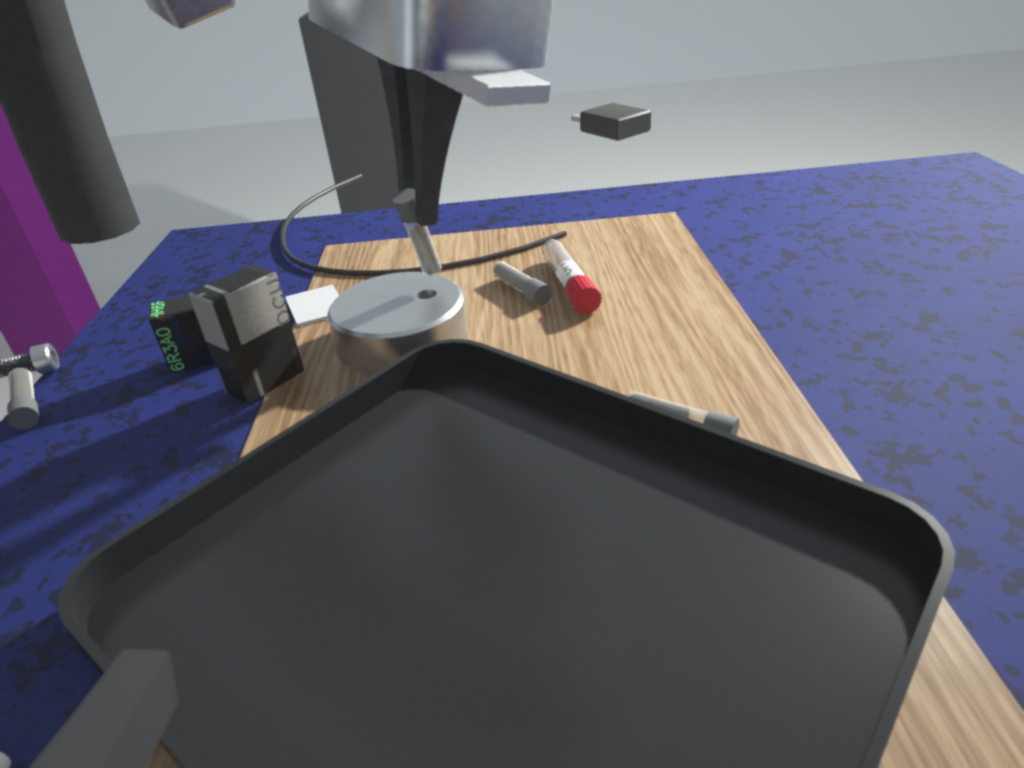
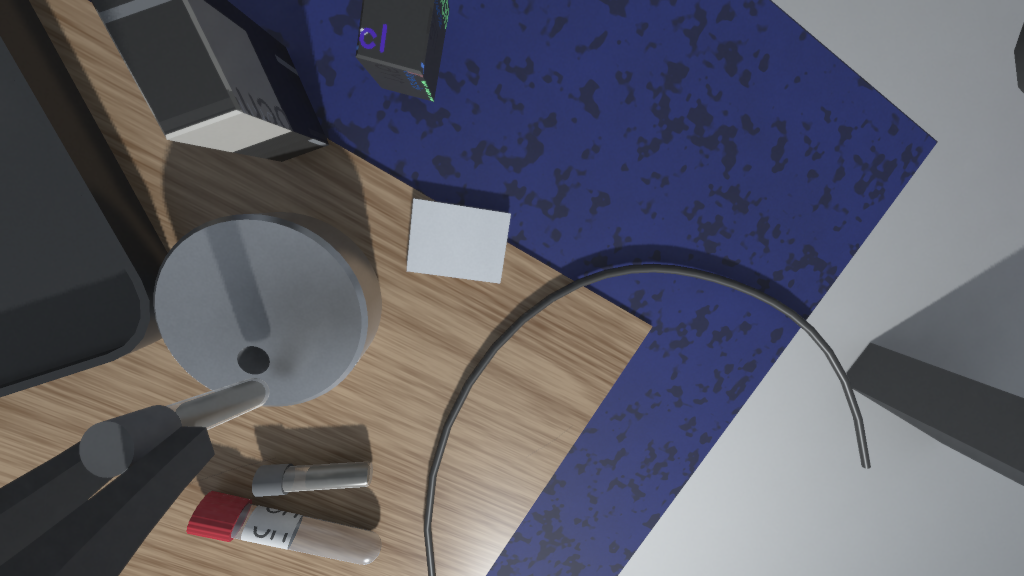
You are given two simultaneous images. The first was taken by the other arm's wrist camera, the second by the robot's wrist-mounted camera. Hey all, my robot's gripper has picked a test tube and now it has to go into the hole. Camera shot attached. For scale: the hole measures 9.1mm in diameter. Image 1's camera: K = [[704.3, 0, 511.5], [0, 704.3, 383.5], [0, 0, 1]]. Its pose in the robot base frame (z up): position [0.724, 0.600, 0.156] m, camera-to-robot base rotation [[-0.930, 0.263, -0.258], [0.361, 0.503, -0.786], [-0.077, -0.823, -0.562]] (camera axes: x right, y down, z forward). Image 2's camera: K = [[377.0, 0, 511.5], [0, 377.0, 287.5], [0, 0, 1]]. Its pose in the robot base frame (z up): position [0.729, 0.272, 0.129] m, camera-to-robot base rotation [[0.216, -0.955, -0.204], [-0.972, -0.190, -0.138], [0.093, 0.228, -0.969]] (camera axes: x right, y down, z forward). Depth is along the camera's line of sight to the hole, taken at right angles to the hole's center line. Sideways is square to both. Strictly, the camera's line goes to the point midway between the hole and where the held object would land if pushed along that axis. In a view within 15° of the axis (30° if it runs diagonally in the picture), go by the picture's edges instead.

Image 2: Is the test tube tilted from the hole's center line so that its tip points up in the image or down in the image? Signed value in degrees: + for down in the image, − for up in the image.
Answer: +15
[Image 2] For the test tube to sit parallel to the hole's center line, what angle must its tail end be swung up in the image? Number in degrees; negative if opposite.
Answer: -15
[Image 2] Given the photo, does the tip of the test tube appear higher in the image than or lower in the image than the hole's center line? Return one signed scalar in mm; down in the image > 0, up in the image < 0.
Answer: +7.3
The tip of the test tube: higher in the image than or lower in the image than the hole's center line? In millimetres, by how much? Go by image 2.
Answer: 7.3 mm lower
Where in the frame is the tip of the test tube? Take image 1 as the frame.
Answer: (432, 271)
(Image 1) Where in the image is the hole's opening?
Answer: (426, 294)
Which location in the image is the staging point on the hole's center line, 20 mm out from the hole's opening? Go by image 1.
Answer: (419, 251)
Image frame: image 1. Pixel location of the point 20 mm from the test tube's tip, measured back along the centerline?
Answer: (418, 233)
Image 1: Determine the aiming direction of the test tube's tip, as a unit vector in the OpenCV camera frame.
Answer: [0.21, 0.66, 0.72]
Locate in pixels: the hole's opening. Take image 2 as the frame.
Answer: (253, 360)
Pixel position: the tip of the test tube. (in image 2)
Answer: (256, 391)
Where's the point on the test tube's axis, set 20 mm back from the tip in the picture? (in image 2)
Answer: (194, 415)
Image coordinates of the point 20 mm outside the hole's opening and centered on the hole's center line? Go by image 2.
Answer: (206, 394)
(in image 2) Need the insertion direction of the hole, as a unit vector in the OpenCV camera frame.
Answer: [-0.09, -0.23, 0.97]
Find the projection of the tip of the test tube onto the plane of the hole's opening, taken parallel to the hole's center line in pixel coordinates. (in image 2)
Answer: (270, 379)
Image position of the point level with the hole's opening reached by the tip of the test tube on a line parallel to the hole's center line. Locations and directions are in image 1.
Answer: (435, 286)
